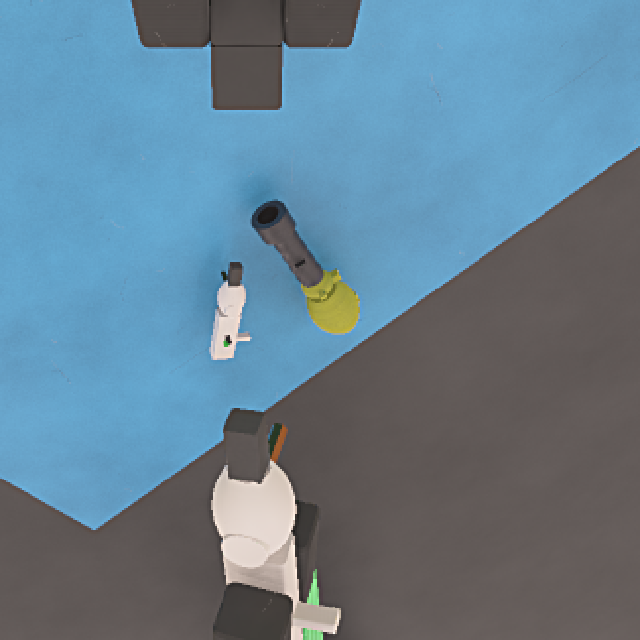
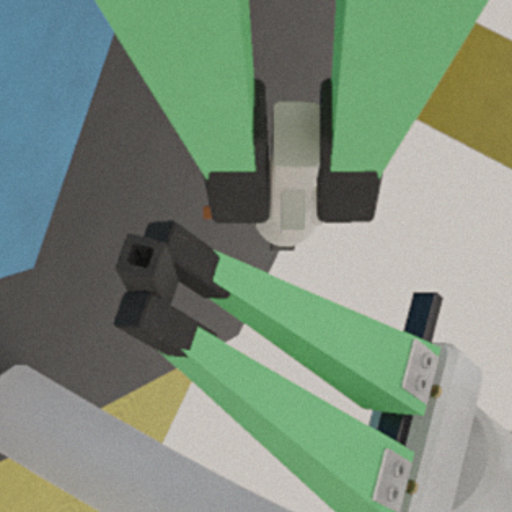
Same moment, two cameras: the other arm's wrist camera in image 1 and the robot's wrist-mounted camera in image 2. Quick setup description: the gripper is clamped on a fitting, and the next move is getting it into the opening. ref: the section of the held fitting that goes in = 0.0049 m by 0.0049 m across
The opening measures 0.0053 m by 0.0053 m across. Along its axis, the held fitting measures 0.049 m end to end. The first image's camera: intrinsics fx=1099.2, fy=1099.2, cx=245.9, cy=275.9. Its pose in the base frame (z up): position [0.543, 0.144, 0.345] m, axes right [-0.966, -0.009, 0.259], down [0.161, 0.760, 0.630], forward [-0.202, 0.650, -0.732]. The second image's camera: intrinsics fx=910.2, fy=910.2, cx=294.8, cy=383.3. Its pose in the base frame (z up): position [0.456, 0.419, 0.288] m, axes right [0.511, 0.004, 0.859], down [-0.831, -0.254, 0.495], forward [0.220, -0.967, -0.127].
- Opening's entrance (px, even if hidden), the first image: [246, 93]
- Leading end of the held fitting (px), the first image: [243, 420]
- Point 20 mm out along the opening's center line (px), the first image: [246, 207]
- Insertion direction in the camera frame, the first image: [0.00, -0.76, -0.65]
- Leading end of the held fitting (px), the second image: [282, 239]
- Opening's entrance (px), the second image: [140, 255]
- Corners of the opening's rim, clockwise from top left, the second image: [133, 242], [154, 248], [147, 268], [125, 263]
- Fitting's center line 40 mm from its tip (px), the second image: [293, 159]
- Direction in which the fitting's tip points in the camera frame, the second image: [-0.06, 0.14, 0.99]
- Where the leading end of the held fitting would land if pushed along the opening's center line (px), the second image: [284, 292]
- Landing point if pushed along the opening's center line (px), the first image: [243, 249]
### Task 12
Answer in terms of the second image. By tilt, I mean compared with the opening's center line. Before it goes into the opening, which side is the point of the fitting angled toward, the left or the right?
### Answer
It's angled toward the left.
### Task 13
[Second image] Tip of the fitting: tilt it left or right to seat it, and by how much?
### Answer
Right by 2°
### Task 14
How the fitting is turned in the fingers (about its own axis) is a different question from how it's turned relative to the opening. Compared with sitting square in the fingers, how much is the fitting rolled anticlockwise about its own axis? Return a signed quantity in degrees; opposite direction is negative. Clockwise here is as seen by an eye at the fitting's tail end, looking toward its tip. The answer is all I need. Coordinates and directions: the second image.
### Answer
0
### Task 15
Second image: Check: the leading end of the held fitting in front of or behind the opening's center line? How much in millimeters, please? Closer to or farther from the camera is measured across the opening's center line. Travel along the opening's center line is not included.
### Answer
In front, 17 mm
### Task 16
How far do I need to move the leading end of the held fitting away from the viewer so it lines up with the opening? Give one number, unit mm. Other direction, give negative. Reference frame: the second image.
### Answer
+17
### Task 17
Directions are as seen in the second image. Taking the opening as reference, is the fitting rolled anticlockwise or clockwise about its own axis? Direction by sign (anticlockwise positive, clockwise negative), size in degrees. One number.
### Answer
+16
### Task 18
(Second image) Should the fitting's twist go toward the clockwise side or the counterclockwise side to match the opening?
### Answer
clockwise
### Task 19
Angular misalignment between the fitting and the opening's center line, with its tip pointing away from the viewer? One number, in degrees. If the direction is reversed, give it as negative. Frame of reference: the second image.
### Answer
+7
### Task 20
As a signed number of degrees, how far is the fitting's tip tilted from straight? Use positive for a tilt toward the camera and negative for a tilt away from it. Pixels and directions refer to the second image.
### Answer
-7°
